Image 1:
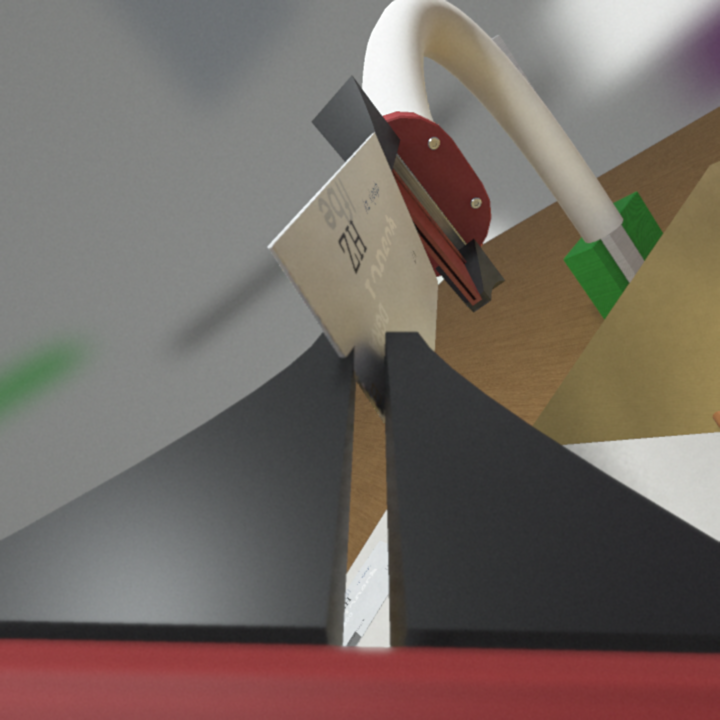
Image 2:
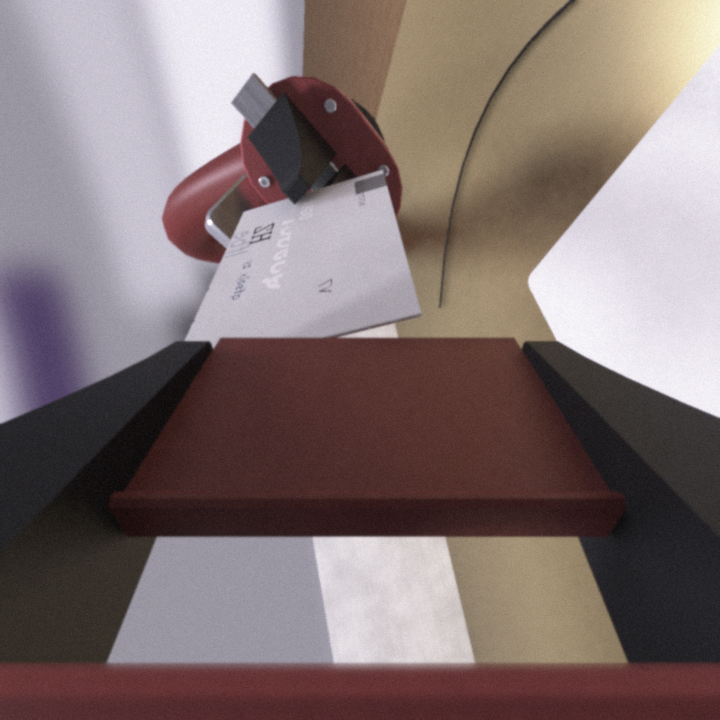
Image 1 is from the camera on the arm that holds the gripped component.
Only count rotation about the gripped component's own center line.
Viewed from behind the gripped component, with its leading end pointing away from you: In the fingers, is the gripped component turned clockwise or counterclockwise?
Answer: Counterclockwise

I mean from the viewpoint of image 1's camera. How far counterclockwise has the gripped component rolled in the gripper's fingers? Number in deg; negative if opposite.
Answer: 28

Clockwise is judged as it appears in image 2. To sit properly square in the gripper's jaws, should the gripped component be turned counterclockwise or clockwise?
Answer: Counterclockwise
